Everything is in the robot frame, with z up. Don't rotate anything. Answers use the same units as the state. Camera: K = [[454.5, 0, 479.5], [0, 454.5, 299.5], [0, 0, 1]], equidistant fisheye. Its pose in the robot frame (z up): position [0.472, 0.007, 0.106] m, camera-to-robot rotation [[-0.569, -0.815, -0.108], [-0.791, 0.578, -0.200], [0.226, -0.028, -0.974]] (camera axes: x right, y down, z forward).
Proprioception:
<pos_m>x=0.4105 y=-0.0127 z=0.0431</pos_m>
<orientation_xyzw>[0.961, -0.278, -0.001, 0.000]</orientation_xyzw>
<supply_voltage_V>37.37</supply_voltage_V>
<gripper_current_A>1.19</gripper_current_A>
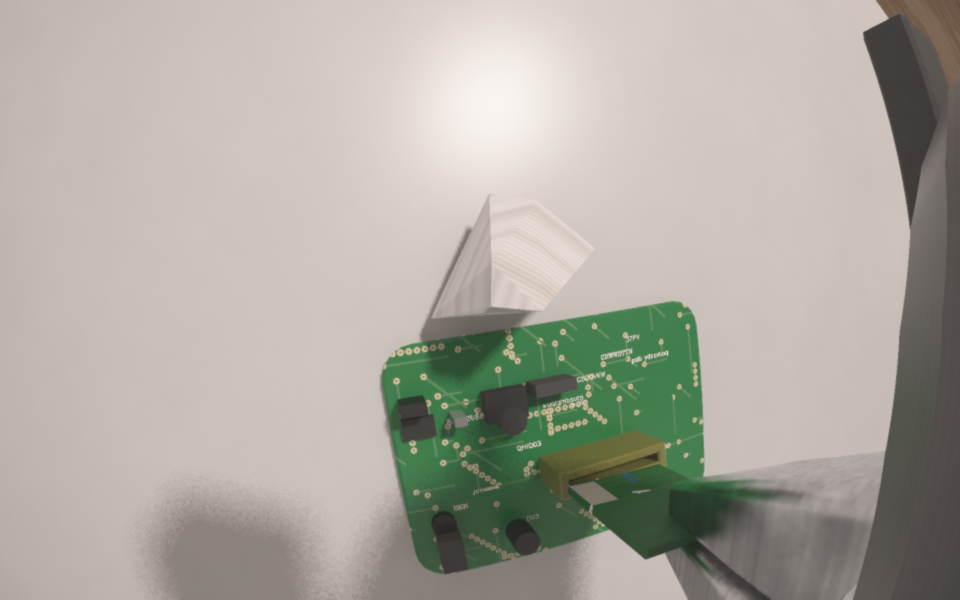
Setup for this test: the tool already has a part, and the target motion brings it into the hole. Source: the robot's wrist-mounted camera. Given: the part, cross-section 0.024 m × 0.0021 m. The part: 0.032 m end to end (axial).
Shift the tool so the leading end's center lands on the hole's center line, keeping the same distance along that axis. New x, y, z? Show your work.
Now at x=0.4105 y=-0.0127 z=0.0431
Move by x=-0.0008 y=-0.0019 z=0.0000
x: 0.4105 - 0.0008 = 0.4097
y: -0.0127 - 0.0019 = -0.0146
z: 0.0431 + 0.0000 = 0.0431
Final answer: x=0.4097 y=-0.0146 z=0.0431

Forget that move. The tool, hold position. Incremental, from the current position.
x=0.0000 y=0.0000 z=0.0000
